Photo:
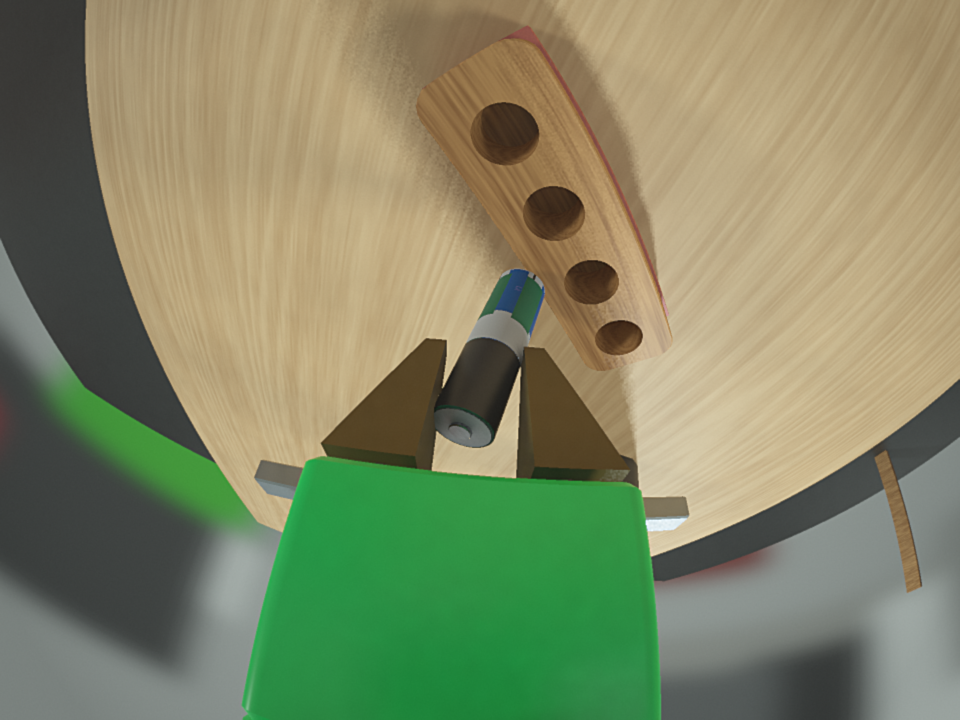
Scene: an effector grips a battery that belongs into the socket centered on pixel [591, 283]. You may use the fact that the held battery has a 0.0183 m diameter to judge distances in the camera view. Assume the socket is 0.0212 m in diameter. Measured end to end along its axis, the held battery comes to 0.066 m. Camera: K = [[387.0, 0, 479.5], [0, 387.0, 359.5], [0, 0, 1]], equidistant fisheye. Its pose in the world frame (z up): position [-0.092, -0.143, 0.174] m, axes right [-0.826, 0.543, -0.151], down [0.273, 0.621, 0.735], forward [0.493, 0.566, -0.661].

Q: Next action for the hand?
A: Swing the battery's back end 9.2 degrees right and 2.9 degrees away from the camera, pivoting on its tip. Move the battery 26.7 mm right. Then guide it straight in.
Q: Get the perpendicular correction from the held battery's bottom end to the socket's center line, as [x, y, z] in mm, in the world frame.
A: [-23.9, 11.8, 0.0]
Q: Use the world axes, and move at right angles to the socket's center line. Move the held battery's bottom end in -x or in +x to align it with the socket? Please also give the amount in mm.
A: -x, 23.9 mm
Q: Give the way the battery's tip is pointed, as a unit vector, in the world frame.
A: [-0.12, 0.12, -0.99]
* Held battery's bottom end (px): [521, 288]
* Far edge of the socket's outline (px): [590, 304]
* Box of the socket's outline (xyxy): [564, 259, 619, 304]
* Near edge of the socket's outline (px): [593, 259]
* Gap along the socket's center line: 4.4 mm
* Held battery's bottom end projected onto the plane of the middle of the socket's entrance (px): [522, 282]
